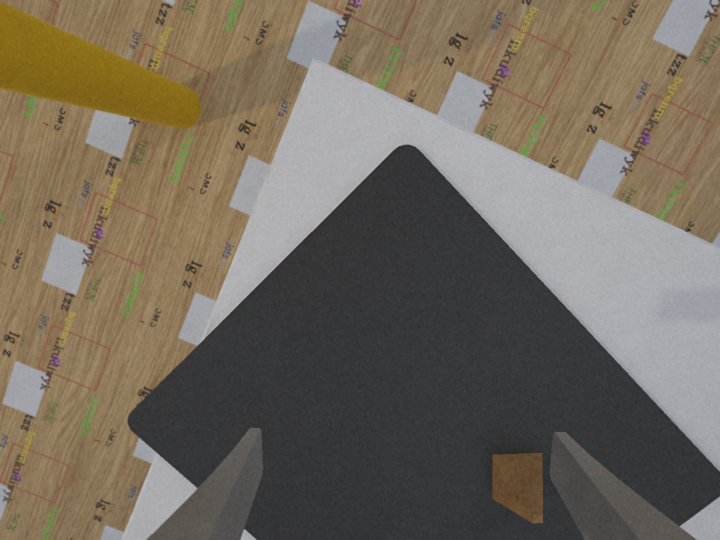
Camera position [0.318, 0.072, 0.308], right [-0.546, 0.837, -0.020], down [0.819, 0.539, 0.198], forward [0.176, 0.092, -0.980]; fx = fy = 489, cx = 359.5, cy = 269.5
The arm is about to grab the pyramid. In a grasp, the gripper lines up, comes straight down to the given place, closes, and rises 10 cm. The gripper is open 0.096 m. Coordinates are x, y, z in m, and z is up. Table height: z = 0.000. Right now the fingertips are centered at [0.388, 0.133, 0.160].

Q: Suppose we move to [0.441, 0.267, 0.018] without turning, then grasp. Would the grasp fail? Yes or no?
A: No
